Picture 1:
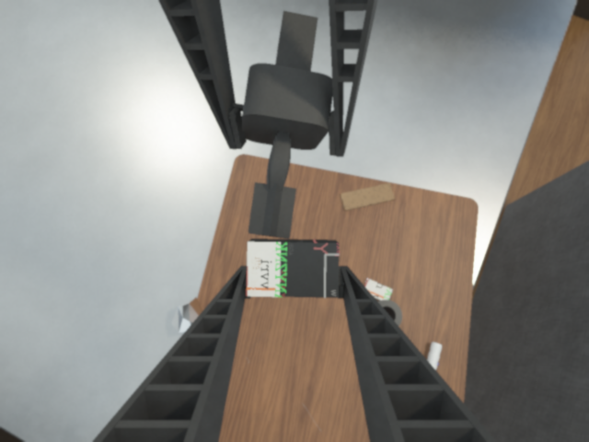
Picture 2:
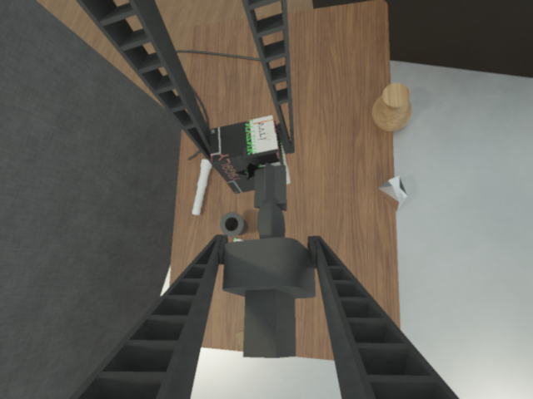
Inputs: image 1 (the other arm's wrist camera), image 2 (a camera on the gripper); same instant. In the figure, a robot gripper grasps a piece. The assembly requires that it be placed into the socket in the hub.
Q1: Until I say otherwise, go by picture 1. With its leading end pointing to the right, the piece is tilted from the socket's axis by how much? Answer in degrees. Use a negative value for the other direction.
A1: -7
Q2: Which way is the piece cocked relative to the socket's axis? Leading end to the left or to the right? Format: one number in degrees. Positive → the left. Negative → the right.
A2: +7
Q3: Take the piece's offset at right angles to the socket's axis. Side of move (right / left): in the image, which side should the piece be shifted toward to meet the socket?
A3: Right
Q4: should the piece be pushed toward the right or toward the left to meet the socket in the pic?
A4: toward the right
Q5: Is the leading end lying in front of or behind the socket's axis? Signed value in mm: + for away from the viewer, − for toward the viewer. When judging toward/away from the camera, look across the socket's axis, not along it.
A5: 0
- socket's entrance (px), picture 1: (291, 239)
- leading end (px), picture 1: (268, 236)
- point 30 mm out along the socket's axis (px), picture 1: (293, 153)
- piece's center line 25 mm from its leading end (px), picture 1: (278, 165)
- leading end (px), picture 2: (272, 169)
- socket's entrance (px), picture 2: (254, 172)
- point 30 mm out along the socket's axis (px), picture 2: (260, 236)
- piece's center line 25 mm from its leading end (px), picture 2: (271, 224)
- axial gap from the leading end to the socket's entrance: 1 mm
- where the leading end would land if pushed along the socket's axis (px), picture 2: (271, 167)
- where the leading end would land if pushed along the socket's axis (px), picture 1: (268, 239)
